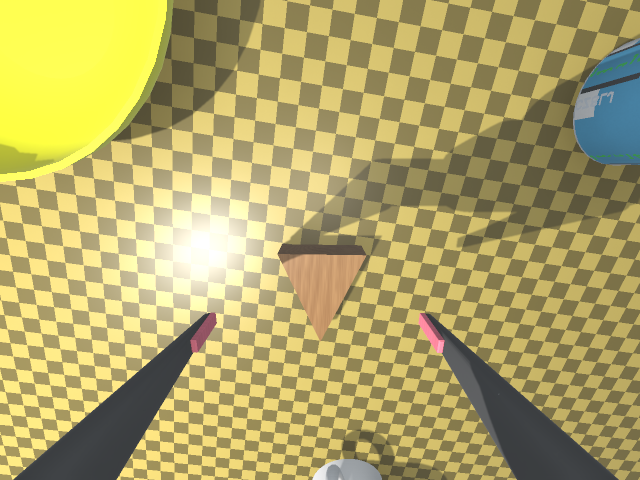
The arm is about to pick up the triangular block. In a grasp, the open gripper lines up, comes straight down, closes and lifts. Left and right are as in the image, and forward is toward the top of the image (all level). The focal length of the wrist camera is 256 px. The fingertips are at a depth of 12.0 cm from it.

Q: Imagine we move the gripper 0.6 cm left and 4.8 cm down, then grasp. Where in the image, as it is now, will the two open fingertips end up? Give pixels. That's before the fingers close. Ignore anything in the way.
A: (235, 275) and (381, 275)

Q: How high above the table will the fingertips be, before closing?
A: 1.2 cm

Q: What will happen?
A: It's held firmly, and lifts cleanly.

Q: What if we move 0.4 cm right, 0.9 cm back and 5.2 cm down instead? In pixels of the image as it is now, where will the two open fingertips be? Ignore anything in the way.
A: (253, 285) and (393, 285)

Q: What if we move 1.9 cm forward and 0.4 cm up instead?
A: (208, 284) and (426, 285)

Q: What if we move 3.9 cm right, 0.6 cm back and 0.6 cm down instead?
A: (300, 320) and (489, 321)
